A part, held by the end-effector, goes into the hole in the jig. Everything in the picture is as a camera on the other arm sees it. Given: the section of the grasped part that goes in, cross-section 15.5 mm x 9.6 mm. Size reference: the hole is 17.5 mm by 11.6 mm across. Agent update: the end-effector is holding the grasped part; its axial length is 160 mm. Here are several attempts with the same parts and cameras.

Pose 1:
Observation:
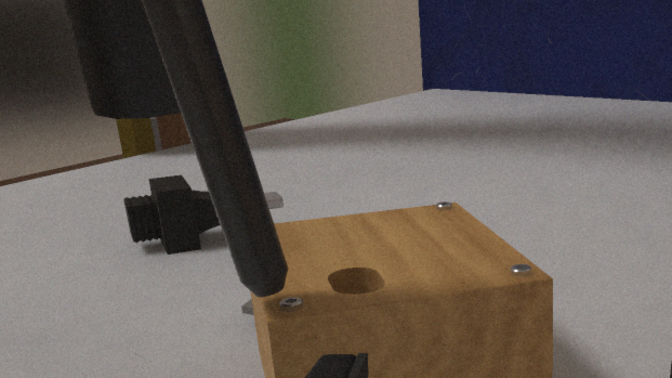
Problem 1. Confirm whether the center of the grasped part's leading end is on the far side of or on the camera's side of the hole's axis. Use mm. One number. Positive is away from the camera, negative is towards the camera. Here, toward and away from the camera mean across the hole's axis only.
-11.4

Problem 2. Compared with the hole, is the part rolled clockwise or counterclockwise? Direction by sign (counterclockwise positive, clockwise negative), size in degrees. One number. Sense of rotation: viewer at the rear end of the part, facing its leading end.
2.6
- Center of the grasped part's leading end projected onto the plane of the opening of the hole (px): (271, 308)
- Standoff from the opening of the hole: 4.3 mm

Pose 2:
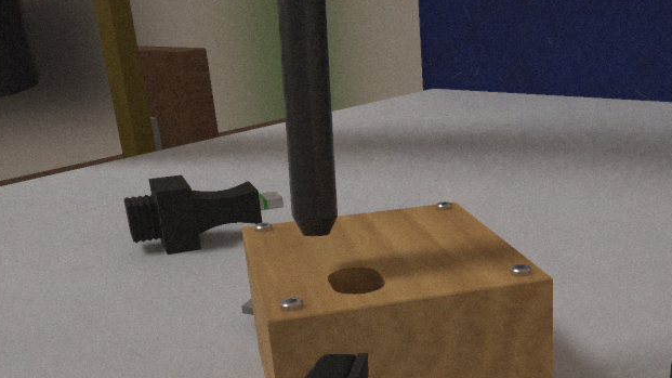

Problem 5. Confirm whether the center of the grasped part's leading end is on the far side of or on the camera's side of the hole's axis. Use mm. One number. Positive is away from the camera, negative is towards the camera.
6.3

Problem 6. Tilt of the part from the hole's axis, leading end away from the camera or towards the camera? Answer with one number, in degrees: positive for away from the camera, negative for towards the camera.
-9.6

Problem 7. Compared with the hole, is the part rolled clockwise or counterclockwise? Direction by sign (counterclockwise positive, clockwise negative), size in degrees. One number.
-3.4
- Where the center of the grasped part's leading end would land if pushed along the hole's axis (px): (320, 274)
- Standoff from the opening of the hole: 9.6 mm

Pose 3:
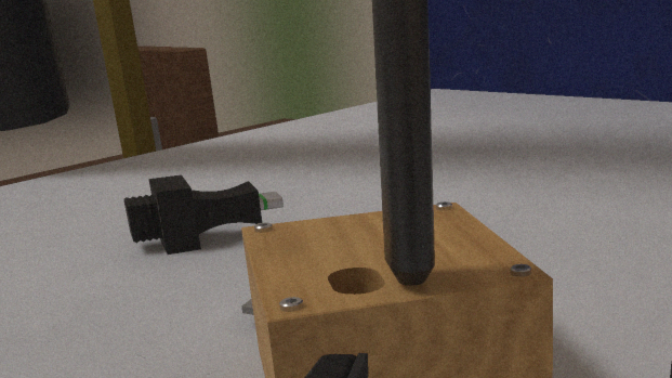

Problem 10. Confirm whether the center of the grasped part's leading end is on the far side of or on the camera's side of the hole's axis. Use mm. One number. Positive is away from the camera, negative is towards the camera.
-4.9

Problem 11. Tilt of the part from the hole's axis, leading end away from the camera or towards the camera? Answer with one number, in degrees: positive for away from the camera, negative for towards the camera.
-1.4

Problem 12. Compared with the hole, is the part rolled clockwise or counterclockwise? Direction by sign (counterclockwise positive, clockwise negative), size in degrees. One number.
-1.7
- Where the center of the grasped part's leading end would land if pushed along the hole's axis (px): (410, 283)
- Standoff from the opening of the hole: 1.2 mm

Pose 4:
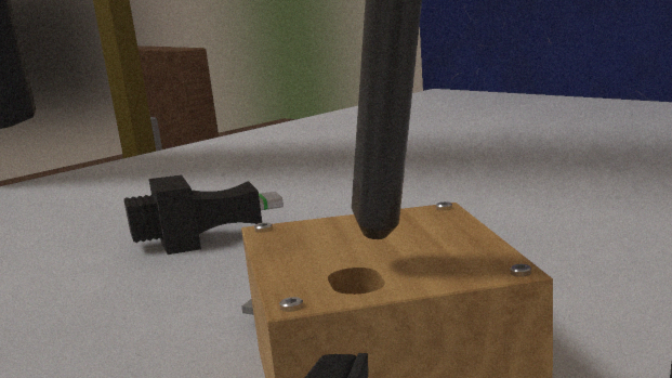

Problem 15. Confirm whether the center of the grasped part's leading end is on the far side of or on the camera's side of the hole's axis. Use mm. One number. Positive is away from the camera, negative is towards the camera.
7.9

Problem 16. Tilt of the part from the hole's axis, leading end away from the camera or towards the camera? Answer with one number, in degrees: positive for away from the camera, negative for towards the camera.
10.6

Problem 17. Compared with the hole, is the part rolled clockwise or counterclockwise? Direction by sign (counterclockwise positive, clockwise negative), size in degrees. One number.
-0.9
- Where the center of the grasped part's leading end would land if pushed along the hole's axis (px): (376, 266)
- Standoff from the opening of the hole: 9.0 mm

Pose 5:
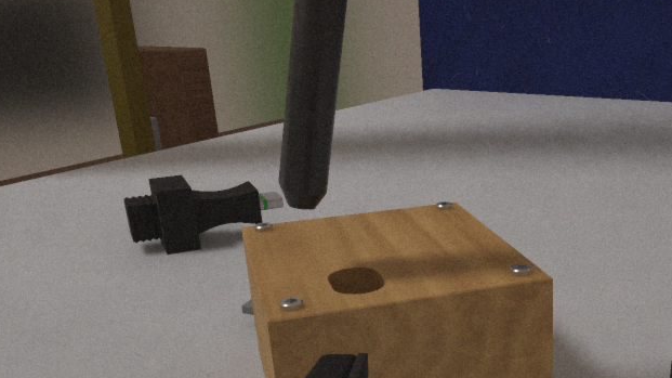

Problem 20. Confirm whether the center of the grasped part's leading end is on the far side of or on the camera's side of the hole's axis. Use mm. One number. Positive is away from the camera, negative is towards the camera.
6.7

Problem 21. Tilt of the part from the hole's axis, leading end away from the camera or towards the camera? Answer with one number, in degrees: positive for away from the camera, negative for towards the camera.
-2.4

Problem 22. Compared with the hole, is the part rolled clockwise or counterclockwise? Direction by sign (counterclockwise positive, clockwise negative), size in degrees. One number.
0.0
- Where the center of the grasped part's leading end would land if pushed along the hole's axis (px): (308, 274)
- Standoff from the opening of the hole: 16.5 mm

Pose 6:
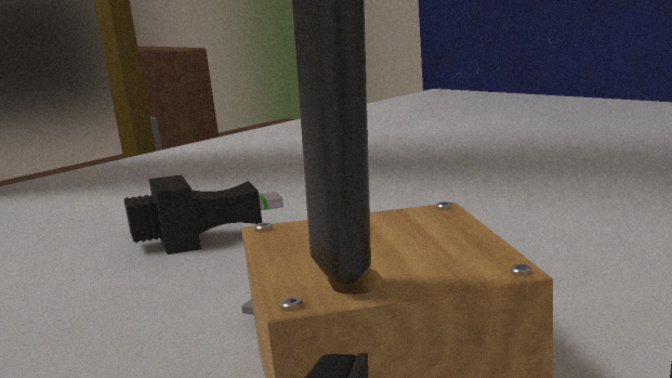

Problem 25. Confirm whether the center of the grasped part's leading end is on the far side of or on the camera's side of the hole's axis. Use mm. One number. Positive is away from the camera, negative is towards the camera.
-4.9

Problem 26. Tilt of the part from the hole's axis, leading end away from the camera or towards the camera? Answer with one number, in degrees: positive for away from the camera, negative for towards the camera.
9.6

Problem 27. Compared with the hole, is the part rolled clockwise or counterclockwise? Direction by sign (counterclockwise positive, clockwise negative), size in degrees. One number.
21.9
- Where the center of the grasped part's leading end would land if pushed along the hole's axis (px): (342, 289)
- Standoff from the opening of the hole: 3.4 mm

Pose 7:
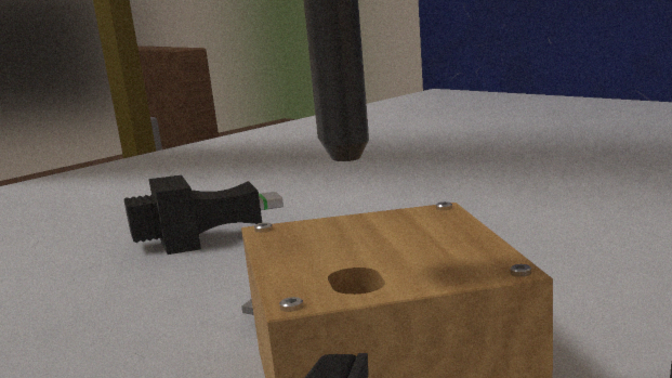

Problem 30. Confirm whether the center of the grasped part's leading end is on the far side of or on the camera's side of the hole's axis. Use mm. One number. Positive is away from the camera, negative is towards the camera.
0.0

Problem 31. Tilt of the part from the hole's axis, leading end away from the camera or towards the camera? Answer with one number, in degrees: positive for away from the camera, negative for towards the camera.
0.0

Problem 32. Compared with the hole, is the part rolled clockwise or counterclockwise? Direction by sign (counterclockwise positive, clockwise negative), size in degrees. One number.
0.0
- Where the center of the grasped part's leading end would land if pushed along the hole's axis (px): (356, 280)
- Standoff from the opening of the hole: 27.7 mm

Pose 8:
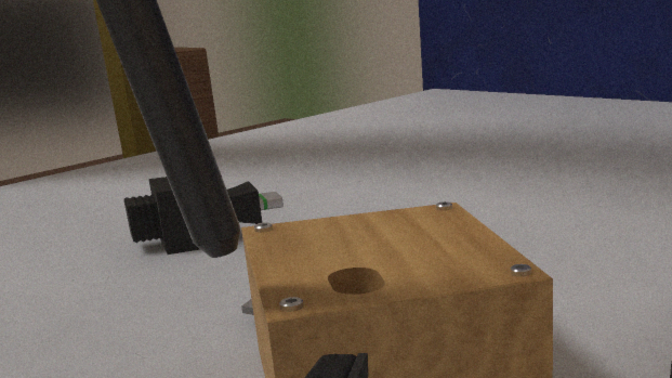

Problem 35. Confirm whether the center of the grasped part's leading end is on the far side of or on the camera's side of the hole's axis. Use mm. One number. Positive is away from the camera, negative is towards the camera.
-3.2

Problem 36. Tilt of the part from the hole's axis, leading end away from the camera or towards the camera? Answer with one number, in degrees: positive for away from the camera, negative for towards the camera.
1.5

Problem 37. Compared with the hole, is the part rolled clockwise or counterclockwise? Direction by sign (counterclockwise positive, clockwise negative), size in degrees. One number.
1.0
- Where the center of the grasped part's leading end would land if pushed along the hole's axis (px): (230, 299)
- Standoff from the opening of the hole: 11.2 mm
